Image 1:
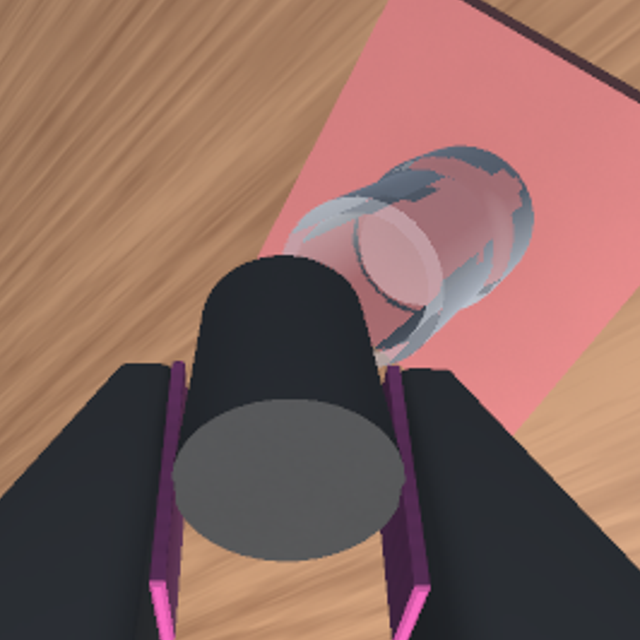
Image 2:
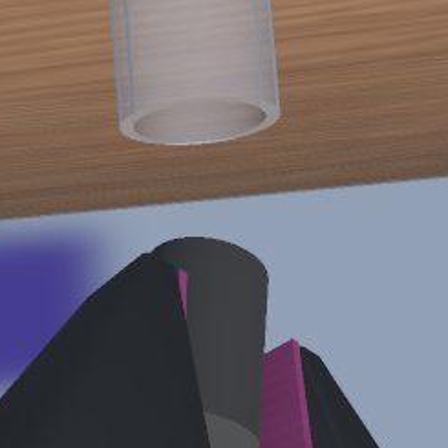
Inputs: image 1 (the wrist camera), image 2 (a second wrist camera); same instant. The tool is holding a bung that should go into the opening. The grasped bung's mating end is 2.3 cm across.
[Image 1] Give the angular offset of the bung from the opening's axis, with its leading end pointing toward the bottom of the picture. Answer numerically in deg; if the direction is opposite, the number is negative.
-16

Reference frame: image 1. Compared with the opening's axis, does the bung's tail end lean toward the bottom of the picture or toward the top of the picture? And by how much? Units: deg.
Down, 16°

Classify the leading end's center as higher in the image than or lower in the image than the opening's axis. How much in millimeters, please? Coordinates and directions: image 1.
Higher, 1.3 mm

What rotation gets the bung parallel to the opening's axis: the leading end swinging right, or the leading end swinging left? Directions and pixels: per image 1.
Right
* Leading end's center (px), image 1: [282, 325]
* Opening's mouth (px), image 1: [357, 284]
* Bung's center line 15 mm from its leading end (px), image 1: [284, 398]
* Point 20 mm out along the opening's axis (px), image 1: [302, 319]
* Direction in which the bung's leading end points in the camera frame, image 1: [0.01, -0.59, 0.81]
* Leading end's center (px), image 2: [207, 273]
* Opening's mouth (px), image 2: [199, 123]
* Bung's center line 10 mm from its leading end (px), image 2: [198, 323]
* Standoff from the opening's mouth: 26.6 mm
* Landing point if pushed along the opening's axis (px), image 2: [194, 125]
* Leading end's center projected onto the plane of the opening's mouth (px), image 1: [359, 277]
